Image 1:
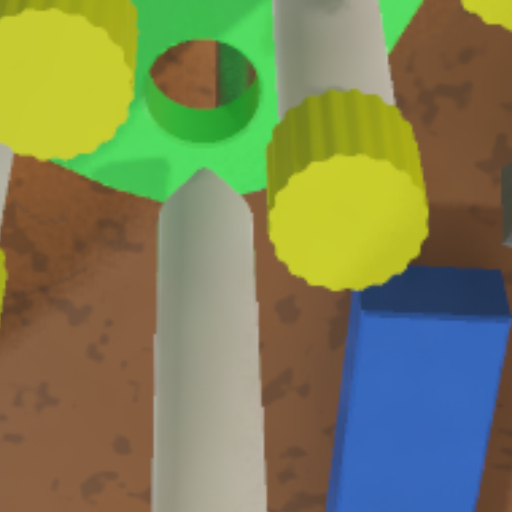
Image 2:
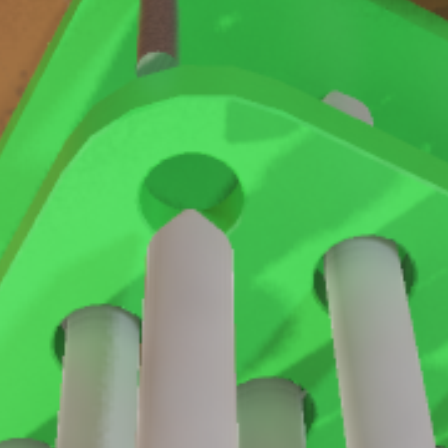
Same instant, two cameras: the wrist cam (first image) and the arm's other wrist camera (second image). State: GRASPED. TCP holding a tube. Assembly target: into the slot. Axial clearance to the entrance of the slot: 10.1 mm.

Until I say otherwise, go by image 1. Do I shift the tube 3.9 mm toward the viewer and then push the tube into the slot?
Yes. It's already straight, so go ahead.
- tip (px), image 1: [204, 177]
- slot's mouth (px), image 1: [202, 93]
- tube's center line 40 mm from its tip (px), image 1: [208, 437]
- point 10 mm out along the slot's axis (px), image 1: [201, 142]
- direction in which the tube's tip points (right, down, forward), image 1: [-0.01, -0.63, 0.78]
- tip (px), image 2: [190, 217]
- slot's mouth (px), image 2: [191, 201]
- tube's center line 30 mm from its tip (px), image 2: [187, 377]
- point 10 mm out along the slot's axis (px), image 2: [192, 247]
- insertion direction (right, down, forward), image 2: [0.00, -0.61, 0.79]
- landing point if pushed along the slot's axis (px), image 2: [189, 171]
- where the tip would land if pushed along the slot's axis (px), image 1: [205, 127]
